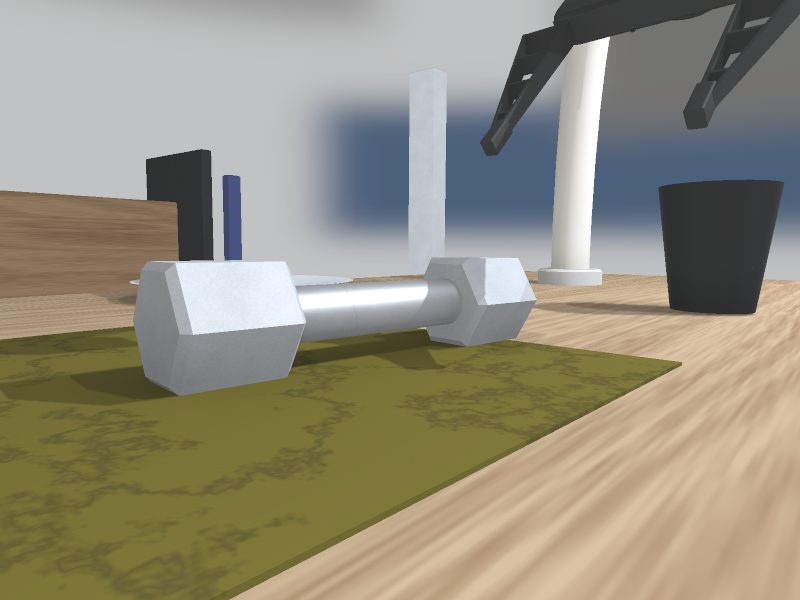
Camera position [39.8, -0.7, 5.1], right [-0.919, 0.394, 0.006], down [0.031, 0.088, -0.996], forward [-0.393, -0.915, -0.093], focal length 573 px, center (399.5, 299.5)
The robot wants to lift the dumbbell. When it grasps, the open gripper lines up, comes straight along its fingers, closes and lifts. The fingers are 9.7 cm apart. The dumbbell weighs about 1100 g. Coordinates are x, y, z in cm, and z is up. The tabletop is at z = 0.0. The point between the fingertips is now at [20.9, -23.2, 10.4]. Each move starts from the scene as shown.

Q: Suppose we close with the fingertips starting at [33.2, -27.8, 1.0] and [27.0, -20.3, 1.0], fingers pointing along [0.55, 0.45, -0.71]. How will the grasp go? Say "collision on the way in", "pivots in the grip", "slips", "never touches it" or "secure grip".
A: pivots in the grip

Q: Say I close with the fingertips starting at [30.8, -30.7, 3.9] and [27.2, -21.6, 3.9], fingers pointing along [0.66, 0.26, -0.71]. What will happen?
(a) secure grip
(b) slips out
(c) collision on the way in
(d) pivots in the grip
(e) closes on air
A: e

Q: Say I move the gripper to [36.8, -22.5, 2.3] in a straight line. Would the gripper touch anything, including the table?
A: No

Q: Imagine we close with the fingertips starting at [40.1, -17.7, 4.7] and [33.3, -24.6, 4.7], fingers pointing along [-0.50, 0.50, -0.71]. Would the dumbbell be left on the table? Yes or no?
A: Yes

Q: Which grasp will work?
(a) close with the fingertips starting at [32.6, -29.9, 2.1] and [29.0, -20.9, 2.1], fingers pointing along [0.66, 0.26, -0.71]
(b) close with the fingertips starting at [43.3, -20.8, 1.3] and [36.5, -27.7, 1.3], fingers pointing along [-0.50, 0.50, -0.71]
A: (a)

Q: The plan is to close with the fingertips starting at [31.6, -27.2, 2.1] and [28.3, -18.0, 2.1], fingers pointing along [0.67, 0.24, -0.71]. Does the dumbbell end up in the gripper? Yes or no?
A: Yes

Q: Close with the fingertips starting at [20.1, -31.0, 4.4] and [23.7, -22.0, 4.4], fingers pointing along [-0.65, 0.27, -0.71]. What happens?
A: It slips out of the fingers as they lift.

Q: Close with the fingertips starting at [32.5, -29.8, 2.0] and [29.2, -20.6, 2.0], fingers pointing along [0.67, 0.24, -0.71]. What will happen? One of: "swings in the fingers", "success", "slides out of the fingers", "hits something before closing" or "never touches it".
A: success

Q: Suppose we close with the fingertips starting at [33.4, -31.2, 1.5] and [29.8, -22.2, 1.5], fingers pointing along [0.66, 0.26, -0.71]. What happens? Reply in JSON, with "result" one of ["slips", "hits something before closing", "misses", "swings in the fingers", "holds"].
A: {"result": "holds"}

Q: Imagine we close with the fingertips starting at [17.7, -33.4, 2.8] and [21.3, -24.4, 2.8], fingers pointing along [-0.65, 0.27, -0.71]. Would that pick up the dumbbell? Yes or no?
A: No
